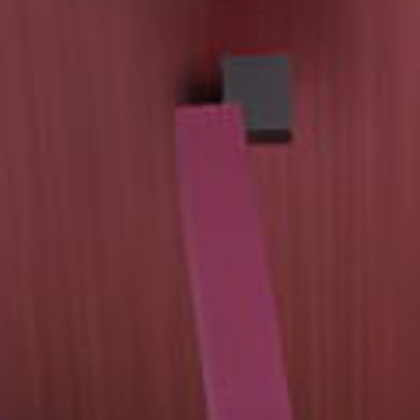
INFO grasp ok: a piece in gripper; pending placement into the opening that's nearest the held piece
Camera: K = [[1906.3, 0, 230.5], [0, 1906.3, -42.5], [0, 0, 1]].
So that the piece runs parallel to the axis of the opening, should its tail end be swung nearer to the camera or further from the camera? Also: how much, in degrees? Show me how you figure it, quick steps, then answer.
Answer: Tip at (208, 138)
20 mm back along its center line: (237, 339)
If it were straight, that would be at (207, 281)
The difference has a component of 66.3 px further from the camera
At about 11.04 px/mm, that's 66.3 / 11.04 = 6.0 mm
Its tail end leans asin(6.0 / 20) = 17° that way, so its tip points nearer to the camera
Answer: Nearer, 17°
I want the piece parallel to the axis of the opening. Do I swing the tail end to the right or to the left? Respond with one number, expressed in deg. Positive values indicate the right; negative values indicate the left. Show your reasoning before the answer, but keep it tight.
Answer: Tip at (208, 138)
20 mm back along its center line: (237, 339)
If it were straight, that would be at (207, 281)
The difference has a component of 27.7 px to the right
At about 13.5 px/mm, that's 27.7 / 13.5 = 2.1 mm
Its tail end leans asin(2.1 / 20) = 6° that way, so its tip points to the left
Answer: -6
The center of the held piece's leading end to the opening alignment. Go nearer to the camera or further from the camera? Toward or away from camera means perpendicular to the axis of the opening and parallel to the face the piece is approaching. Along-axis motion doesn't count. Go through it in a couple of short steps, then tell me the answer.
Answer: Tip at (208, 138), opening at (257, 101)
Gap along the axis ≈ 1.6 mm
Pushed straight in, it lands at (208, 128)
Its miss has a component of 26.4 px further from the camera
Scale that way ≈ 10.39 px/mm
Offset = 26.4 / 10.39 = 2.5 mm
Answer: Nearer
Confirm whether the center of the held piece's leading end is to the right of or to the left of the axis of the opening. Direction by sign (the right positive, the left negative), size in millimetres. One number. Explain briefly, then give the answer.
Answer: Tip at (208, 138), opening at (257, 101)
Gap along the axis ≈ 1.6 mm
Pushed straight in, it lands at (208, 128)
Its miss has a component of 50.6 px to the left
Scale that way ≈ 12.04 px/mm
Offset = 50.6 / 12.04 = 4.2 mm
Answer: -4.2
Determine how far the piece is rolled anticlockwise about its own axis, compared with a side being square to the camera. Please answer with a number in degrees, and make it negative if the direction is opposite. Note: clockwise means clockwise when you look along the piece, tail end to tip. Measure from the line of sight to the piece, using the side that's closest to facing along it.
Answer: -6
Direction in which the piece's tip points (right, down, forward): [-0.12, -0.68, 0.72]
